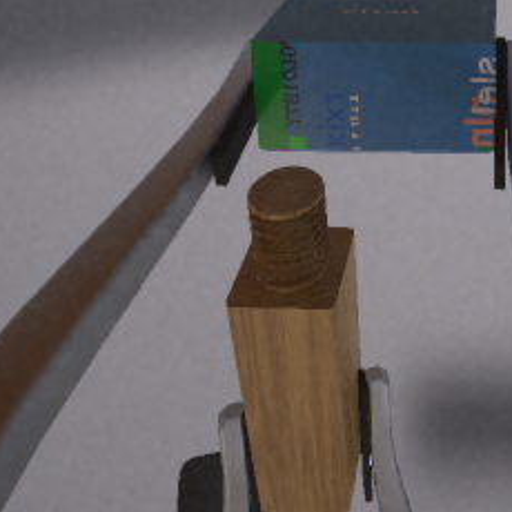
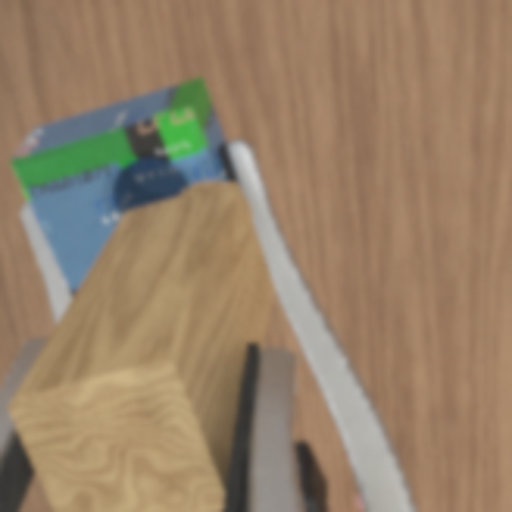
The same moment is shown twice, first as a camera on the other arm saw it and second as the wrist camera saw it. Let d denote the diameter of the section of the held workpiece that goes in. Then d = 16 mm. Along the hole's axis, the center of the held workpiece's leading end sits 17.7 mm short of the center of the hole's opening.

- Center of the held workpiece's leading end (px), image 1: x=285, y=188
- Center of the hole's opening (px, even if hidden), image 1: x=362, y=110
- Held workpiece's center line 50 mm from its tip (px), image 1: x=304, y=365
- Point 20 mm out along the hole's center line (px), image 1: x=366, y=197
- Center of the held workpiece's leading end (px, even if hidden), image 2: x=214, y=216
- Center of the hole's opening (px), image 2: x=150, y=198
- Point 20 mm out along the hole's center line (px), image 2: x=133, y=240
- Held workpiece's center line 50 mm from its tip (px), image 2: x=169, y=327
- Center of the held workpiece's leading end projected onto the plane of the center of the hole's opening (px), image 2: x=223, y=180
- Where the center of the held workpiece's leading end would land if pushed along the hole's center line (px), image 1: x=279, y=111

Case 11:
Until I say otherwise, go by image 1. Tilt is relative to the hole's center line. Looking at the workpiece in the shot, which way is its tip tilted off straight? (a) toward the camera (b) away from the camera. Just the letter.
a

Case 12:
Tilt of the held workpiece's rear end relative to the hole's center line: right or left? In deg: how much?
Right, 0.9 degrees
